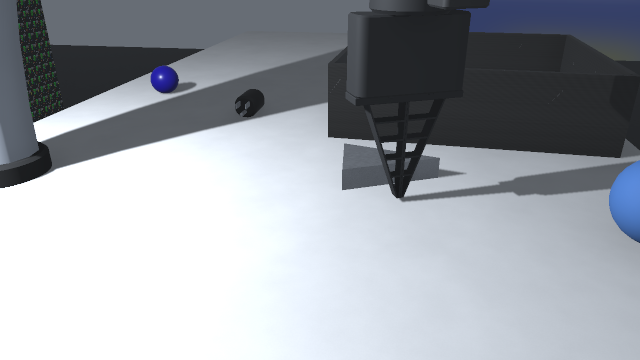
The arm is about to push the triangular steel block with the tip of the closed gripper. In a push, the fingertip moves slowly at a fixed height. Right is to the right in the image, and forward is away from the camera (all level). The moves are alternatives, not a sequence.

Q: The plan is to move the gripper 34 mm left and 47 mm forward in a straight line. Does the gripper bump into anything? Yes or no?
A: Yes

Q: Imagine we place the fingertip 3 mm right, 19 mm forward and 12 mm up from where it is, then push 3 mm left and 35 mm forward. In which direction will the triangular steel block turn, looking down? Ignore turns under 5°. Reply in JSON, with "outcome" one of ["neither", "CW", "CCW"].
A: {"outcome": "CCW"}

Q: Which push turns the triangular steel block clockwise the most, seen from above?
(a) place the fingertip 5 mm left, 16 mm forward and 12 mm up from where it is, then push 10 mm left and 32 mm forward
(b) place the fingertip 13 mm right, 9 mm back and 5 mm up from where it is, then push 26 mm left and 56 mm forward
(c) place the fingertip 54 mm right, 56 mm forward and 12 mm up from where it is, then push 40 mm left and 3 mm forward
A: (c)
